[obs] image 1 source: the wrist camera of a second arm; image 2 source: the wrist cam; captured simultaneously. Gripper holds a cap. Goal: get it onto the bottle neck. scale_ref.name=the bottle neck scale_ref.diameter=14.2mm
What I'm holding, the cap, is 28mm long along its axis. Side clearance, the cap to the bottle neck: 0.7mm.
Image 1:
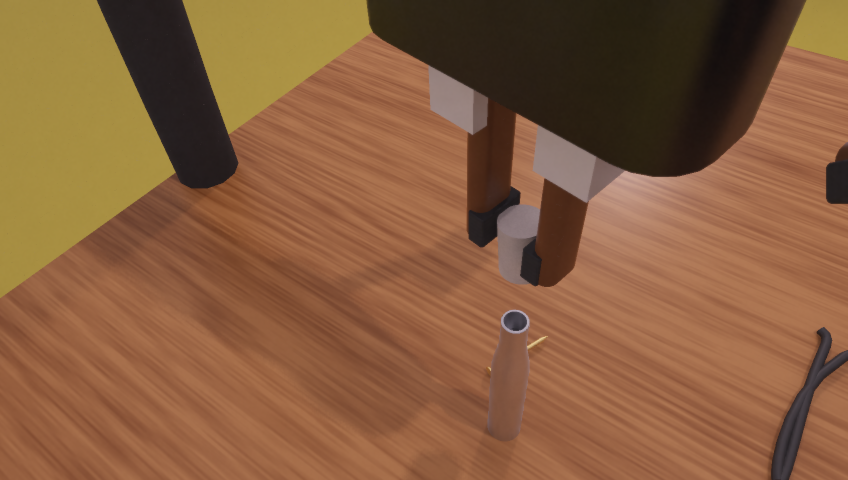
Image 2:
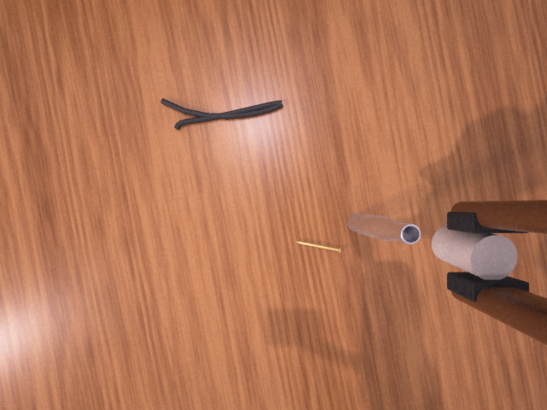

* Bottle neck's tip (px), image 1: [515, 321]
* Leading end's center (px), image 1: [521, 267]
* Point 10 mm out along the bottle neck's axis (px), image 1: [516, 309]
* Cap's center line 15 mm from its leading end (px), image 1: [521, 243]
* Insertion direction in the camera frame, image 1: [0.05, 0.66, 0.75]
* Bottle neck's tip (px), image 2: [411, 234]
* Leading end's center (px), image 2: [449, 242]
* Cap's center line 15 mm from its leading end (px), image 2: [470, 250]
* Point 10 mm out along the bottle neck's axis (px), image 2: [419, 235]
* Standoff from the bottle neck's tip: 4.12 cm
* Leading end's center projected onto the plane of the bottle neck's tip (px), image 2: [409, 234]
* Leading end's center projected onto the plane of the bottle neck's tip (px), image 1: [516, 319]
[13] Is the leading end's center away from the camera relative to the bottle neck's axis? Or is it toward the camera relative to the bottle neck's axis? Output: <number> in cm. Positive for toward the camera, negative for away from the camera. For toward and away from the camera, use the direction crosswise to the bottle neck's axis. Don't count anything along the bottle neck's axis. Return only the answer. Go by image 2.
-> 0.07
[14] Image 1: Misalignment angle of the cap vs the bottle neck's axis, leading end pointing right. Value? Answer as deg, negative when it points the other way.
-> 4
